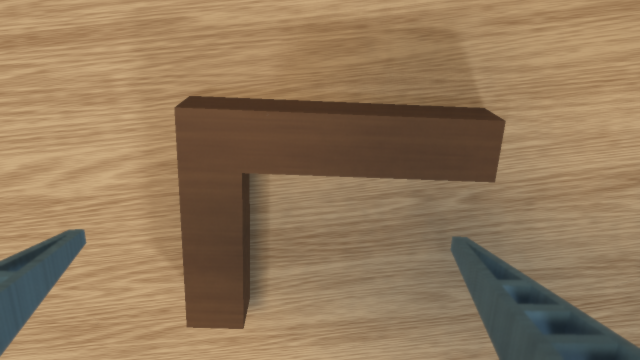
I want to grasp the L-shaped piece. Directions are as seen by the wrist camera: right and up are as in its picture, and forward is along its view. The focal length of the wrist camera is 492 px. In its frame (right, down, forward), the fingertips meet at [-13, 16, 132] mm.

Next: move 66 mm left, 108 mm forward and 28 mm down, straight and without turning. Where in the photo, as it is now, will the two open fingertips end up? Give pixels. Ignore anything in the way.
[55, 268] and [258, 272]

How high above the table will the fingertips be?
32 mm

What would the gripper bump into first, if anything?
Nothing

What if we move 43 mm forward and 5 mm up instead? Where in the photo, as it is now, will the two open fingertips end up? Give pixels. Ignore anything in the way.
[143, 206] and [419, 212]

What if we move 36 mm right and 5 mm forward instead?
[223, 234] and [575, 241]

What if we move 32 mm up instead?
[85, 114] and [451, 123]

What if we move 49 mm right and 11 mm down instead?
[269, 276] and [632, 283]
